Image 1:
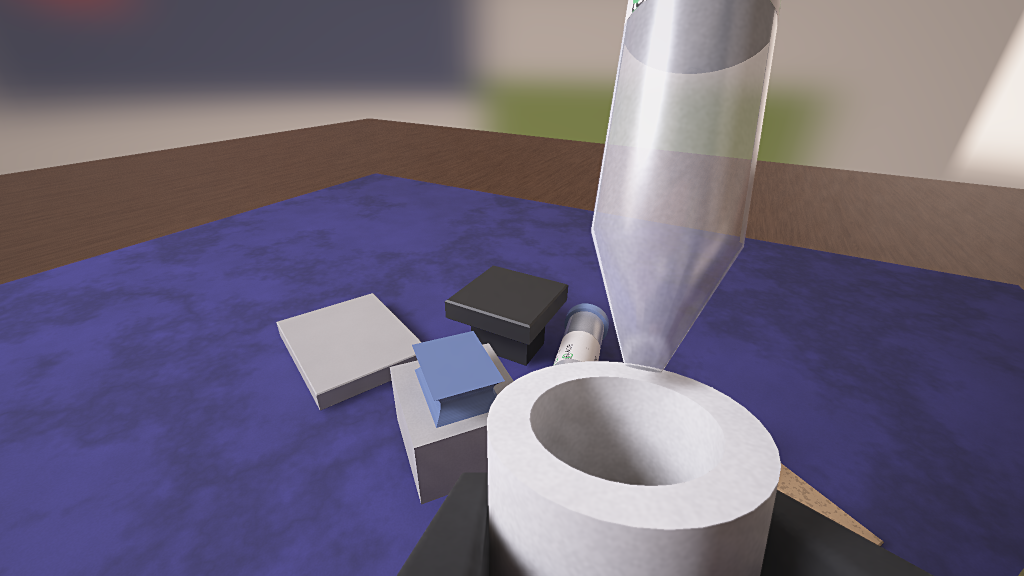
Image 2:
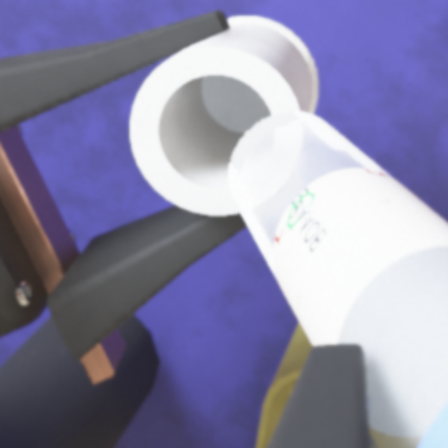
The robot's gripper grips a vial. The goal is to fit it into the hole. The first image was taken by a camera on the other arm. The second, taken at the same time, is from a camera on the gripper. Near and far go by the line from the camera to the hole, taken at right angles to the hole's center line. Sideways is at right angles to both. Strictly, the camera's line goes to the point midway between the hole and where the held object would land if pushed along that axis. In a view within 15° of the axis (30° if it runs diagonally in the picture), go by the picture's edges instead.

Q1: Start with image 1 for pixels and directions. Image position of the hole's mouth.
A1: [622, 419]
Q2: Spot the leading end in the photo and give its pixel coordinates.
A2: [642, 368]
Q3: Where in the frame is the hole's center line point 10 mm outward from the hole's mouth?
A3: [627, 356]
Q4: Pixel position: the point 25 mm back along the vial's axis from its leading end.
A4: [666, 218]
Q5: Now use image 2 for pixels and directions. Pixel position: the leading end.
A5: [264, 140]
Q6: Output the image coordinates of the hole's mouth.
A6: [216, 131]
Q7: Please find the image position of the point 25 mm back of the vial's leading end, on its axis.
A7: [294, 176]
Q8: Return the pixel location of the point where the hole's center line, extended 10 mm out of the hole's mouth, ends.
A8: [208, 143]
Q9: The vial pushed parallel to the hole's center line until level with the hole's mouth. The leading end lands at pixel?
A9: [265, 136]
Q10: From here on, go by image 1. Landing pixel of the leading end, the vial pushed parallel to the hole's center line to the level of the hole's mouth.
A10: [641, 386]
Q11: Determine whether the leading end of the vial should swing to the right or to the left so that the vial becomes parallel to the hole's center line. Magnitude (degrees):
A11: Right, 4°
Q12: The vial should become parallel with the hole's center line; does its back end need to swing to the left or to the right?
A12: Left
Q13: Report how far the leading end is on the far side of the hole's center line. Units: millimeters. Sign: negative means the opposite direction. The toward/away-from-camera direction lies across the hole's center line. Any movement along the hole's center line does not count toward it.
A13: 11.0
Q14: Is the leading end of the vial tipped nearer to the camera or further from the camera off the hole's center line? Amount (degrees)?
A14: Nearer, 19°
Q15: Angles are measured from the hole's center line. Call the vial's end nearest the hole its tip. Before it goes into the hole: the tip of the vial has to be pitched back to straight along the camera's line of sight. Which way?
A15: Away from the lens
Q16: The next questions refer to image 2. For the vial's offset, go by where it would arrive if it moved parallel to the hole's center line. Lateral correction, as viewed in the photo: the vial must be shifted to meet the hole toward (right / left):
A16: Left
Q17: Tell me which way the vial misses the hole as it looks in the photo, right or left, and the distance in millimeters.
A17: Right, 10.3 millimeters
